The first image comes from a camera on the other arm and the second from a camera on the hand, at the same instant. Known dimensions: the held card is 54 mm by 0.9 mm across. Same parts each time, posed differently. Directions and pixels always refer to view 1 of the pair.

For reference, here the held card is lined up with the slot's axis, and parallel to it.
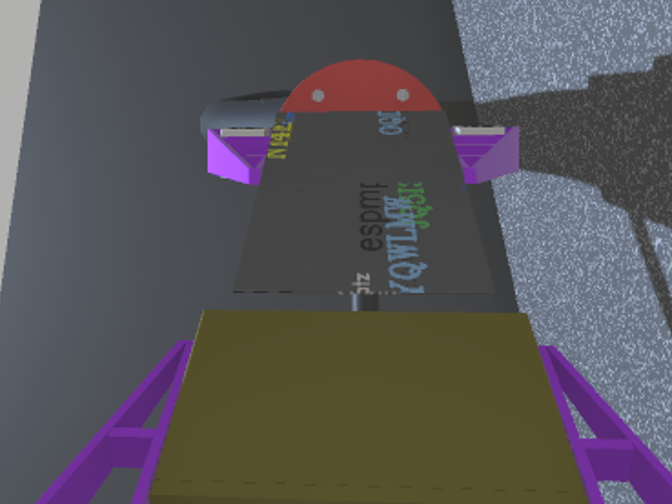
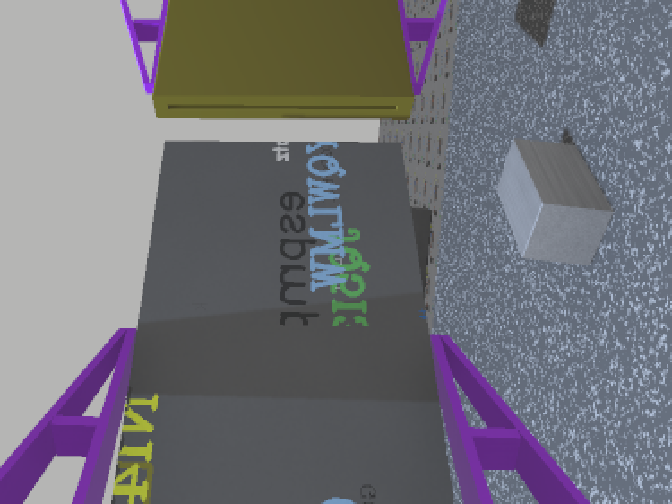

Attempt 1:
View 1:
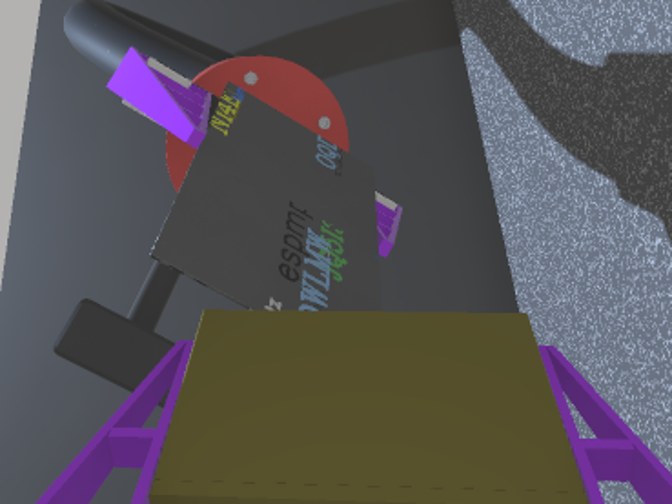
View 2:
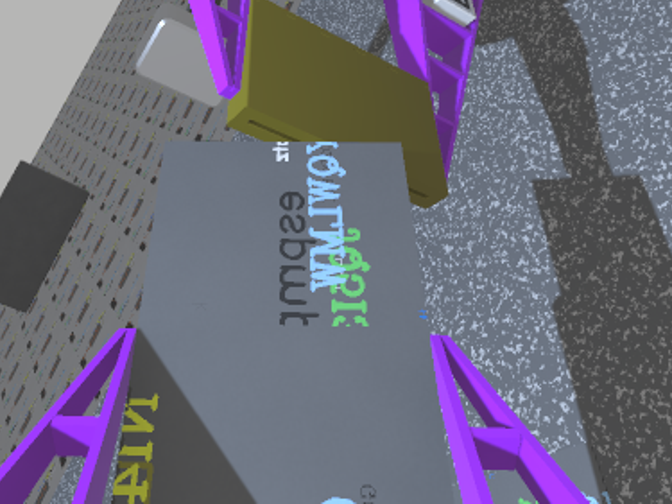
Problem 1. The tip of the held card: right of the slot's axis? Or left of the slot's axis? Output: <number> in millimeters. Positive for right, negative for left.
-17.9

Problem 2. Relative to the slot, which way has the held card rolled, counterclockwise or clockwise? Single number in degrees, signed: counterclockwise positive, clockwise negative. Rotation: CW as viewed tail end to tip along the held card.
35

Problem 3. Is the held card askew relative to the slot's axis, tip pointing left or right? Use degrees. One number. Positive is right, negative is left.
0

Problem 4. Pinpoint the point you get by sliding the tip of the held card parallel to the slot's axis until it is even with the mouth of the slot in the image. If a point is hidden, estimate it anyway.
(270, 325)

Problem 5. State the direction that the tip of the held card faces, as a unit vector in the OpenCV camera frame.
[-0.06, 0.40, -0.91]

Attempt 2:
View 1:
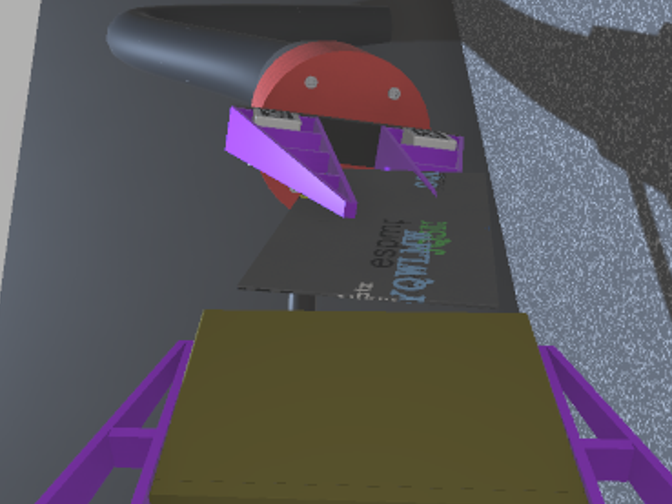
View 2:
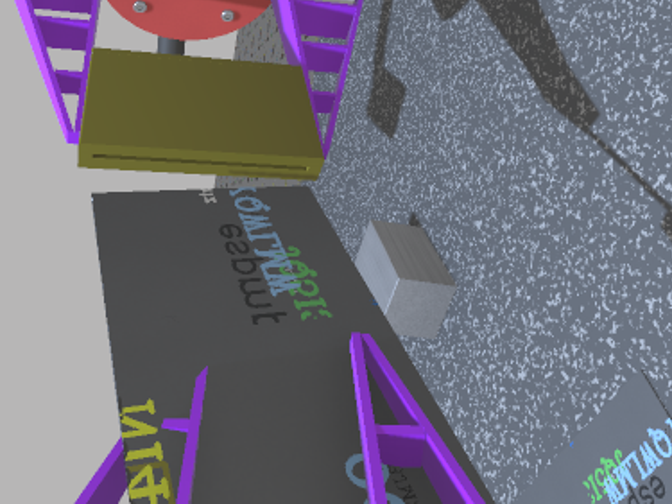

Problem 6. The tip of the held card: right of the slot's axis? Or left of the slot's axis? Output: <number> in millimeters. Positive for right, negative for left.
0.0

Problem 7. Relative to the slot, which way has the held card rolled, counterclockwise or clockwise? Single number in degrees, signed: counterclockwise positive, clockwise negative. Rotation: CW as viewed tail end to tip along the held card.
-1

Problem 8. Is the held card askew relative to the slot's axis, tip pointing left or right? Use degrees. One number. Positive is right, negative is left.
-9

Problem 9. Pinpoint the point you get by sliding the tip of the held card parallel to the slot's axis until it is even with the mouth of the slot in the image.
(362, 328)

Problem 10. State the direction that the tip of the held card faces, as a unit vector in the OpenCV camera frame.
[-0.21, 0.19, -0.96]

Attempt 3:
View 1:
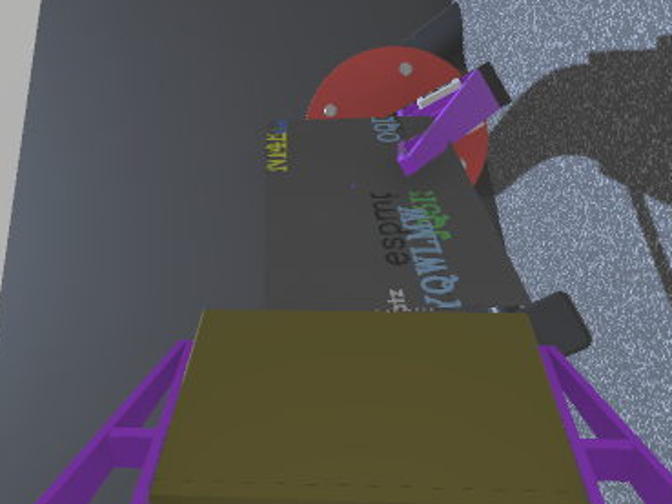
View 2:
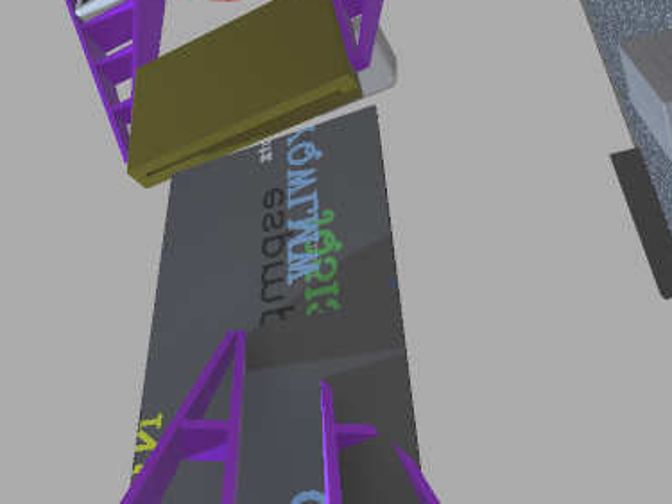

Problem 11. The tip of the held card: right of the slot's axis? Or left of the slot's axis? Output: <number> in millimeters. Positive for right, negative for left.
7.4

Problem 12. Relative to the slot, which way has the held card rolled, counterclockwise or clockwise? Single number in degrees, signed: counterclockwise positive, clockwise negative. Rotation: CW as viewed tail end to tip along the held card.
2

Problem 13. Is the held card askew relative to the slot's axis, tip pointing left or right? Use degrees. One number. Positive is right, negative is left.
7

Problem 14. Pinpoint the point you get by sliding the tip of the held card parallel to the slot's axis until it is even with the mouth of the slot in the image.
(401, 332)

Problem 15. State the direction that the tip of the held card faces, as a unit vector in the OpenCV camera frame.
[0.06, 0.41, -0.91]
